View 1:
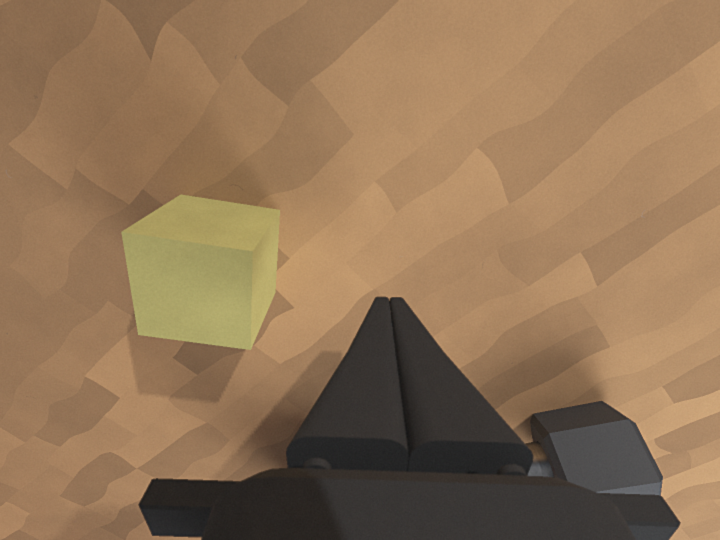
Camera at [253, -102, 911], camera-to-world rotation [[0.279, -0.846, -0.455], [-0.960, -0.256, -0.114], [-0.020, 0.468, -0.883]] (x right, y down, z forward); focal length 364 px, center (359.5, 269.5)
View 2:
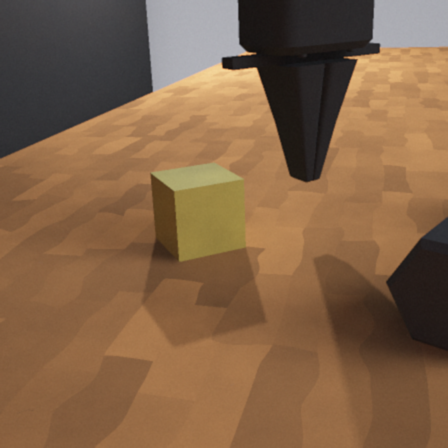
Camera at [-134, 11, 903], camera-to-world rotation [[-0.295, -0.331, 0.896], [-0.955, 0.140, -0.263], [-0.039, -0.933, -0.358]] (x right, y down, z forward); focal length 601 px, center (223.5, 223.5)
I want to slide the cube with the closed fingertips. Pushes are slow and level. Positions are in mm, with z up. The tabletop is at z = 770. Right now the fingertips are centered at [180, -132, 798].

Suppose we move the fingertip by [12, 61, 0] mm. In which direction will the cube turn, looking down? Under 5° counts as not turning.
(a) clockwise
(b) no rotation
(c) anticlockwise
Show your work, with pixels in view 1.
The push goes from [387, 313] to [229, 243].
In view 1, it goes mostly left.
The center of mass is at [213, 268]. Projected to the push's height, it's at [205, 278].
The push's line passes above the center of mass.
Pushing left, above the center of mass, turns it counterclockwise.
Answer: c
